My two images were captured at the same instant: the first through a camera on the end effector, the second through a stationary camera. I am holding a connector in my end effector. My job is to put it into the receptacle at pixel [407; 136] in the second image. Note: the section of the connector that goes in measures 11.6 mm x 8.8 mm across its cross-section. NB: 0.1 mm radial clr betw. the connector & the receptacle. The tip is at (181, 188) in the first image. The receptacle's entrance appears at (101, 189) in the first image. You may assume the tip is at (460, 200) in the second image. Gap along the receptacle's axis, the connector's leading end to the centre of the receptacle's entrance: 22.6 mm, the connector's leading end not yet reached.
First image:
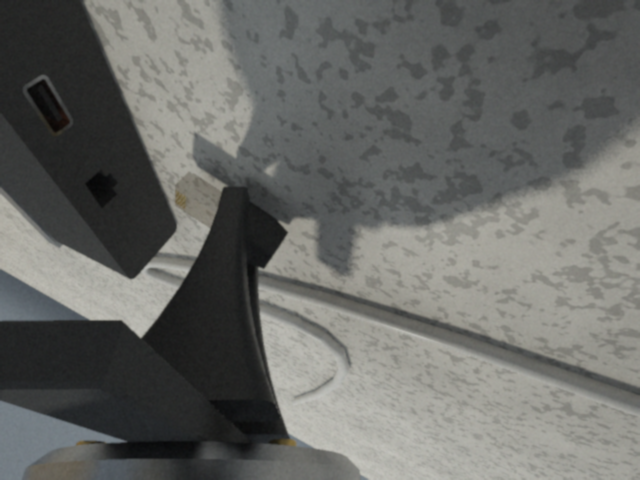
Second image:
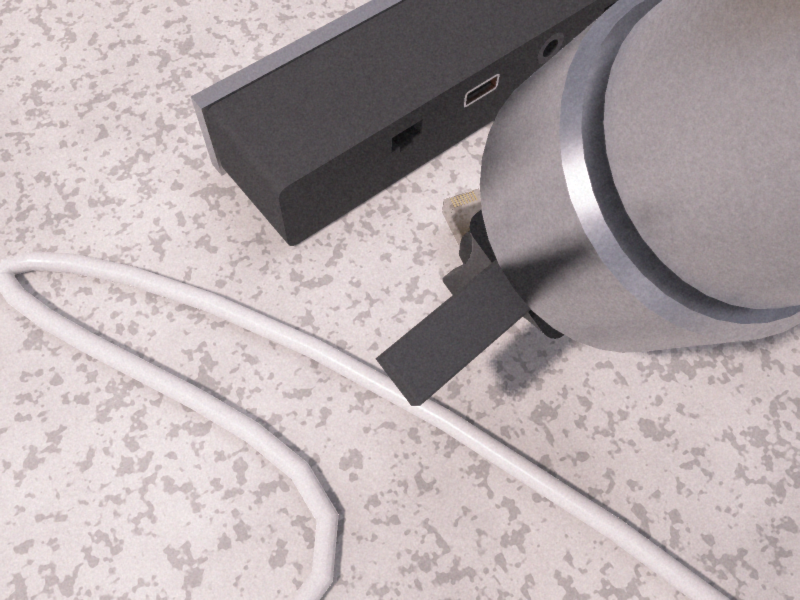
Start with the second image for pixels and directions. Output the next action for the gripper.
Swing the connector's tail end 15° up in the image and 9° farther from the camera, pivoting on its tip. Move the connector 2 mm up in the image and 10 mm closer to the camera. Then push it straight in.
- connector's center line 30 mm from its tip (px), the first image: (264, 242)
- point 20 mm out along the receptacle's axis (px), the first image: (154, 214)
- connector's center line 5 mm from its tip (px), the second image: (466, 212)
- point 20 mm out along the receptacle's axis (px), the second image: (450, 178)
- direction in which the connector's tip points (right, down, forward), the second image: [-0.36, -0.82, 0.45]
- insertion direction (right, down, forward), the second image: [-0.62, -0.70, 0.36]
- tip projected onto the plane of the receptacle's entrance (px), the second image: (413, 153)
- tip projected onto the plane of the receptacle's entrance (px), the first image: (121, 162)

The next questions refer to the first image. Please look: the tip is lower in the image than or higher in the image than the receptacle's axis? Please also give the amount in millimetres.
higher, 10 mm

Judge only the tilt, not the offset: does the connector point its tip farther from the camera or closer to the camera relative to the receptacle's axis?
closer
